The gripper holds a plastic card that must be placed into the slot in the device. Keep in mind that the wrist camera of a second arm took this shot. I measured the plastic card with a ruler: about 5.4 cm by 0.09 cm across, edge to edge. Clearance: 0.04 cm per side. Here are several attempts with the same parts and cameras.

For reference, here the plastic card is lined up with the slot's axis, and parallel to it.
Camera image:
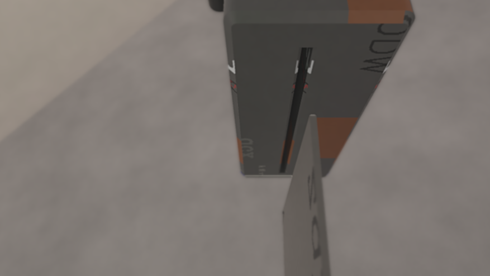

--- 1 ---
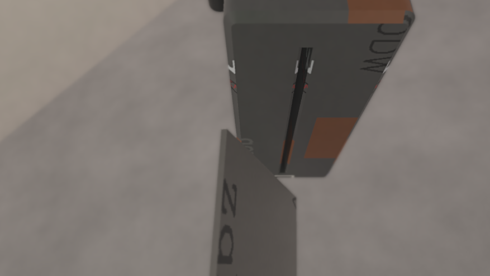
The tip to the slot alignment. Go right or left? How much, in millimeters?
4.4 mm right
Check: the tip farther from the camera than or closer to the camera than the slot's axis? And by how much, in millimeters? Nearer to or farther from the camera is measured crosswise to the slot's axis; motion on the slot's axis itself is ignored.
1.3 mm farther
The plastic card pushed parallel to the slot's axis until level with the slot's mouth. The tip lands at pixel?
(270,135)
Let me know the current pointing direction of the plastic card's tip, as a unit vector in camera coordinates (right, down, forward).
[0.04, -0.93, 0.37]

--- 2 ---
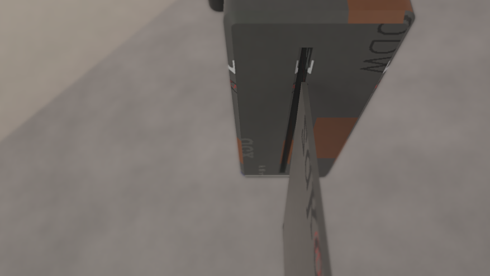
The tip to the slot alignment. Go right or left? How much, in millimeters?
0.3 mm right
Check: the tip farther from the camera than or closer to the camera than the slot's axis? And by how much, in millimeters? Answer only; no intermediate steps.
6.2 mm farther
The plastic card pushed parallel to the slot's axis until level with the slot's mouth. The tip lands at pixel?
(289,144)
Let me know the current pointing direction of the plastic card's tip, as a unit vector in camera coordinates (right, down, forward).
[0.01, -0.75, 0.67]

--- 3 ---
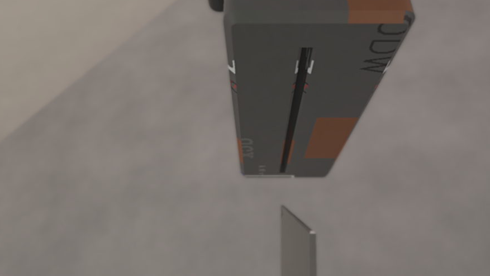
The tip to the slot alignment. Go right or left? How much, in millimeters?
0.6 mm right
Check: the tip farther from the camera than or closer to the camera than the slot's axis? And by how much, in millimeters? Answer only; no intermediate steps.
5.4 mm farther
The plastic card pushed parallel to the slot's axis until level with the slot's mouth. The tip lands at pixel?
(288,142)
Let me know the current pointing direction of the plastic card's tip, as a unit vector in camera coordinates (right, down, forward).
[0.01, -0.99, 0.16]

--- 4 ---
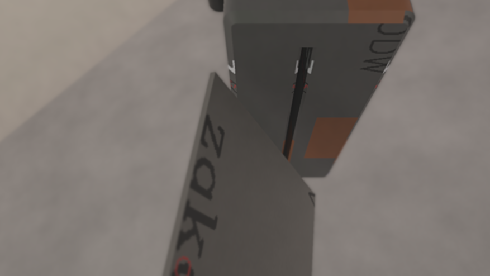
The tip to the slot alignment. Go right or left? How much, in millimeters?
2.8 mm right
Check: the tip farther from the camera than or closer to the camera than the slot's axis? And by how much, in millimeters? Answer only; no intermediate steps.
2.0 mm closer
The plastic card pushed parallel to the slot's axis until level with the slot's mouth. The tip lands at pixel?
(277,128)
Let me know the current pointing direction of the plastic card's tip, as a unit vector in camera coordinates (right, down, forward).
[0.13, -0.87, 0.48]

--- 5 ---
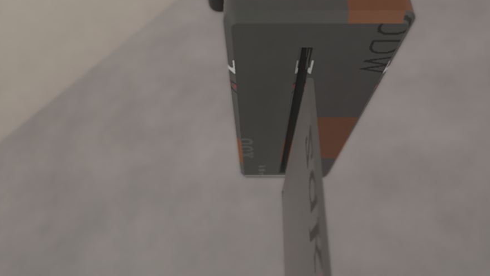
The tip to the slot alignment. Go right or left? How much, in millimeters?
0.0 mm
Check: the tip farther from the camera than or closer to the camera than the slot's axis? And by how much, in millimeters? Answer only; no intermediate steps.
0.3 mm closer
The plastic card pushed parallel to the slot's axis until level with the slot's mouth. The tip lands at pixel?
(290,131)
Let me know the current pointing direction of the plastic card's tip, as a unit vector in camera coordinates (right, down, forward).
[0.00, -0.89, 0.46]

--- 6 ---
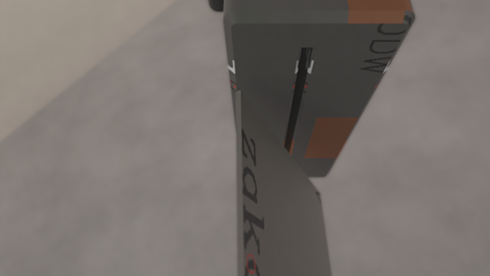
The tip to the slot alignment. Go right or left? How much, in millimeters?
0.5 mm right
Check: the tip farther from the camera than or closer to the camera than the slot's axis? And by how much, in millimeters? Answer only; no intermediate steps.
5.1 mm farther
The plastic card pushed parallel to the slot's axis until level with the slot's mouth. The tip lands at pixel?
(288,142)
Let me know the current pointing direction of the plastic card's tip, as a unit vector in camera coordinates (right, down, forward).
[-0.04, -0.85, 0.52]

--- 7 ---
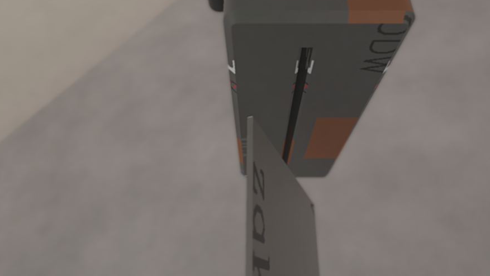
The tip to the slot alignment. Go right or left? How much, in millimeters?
0.4 mm right
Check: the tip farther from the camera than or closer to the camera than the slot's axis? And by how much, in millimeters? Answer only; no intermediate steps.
3.9 mm farther
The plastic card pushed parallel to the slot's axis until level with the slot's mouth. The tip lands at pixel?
(289,139)
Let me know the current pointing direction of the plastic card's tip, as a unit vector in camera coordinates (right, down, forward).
[0.00, -0.89, 0.46]
